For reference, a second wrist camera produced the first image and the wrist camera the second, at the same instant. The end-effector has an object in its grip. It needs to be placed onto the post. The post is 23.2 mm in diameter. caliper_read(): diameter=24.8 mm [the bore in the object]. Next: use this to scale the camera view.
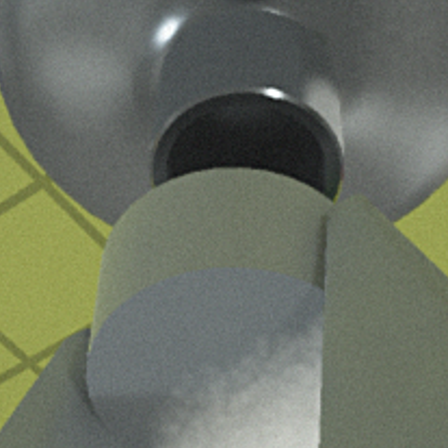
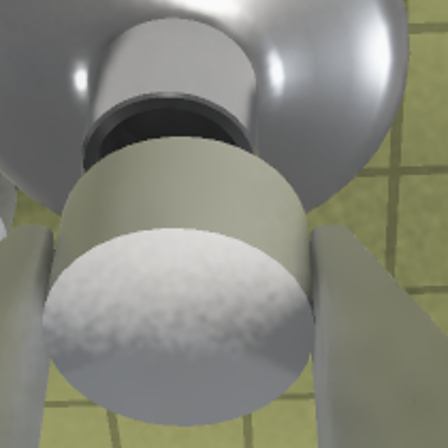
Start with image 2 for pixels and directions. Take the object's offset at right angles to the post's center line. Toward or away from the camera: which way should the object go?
Away from the camera
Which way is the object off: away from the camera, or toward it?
toward
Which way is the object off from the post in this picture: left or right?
right
